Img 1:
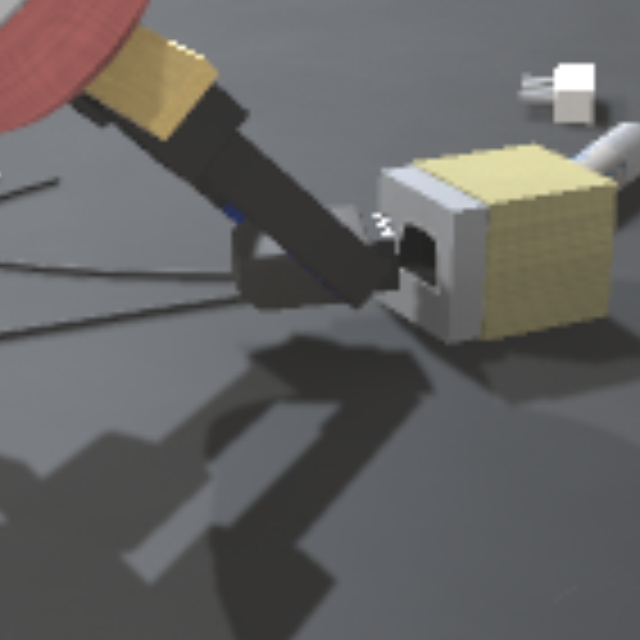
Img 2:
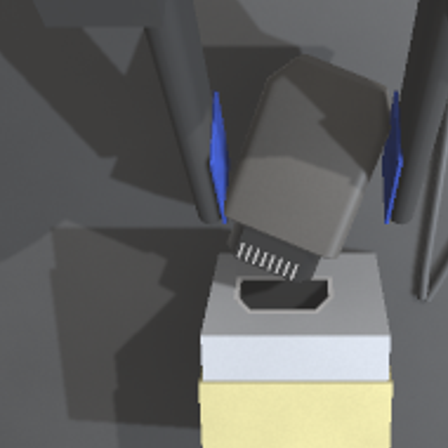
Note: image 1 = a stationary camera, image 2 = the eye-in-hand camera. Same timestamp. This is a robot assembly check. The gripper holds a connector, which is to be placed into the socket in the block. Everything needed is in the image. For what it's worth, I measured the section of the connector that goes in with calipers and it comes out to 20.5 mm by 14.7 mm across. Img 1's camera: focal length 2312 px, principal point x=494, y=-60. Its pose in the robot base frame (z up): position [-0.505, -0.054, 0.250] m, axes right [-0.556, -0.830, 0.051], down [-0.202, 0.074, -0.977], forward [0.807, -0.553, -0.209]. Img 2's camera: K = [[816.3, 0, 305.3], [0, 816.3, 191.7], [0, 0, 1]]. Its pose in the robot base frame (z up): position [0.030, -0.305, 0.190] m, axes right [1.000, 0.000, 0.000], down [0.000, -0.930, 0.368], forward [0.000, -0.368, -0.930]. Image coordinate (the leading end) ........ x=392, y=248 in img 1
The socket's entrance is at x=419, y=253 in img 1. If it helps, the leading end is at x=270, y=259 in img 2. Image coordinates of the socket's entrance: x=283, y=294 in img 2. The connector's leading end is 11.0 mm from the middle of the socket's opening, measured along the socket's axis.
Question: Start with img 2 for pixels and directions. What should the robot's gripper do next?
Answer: Swing the connector's rear end 20.8° left and 3.7° toward the camera, pivoting on its leading end. Turn it 10.0° counterclockwise, as seen from its rear end. Move the connector 2.9 mm right and 3.8 mm away from the camera. Then push it straight in.
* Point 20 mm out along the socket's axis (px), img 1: x=359, y=263
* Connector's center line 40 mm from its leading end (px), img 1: x=251, y=263
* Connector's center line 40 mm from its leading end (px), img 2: x=335, y=92
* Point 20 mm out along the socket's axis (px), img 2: x=282, y=215
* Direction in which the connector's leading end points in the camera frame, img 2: [-0.35, 0.89, 0.27]
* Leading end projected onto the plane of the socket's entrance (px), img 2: x=271, y=302
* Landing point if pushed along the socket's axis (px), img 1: x=424, y=243
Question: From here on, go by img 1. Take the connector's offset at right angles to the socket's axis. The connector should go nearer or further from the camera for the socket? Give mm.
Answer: Further, 4.1 mm.
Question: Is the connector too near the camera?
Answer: Yes
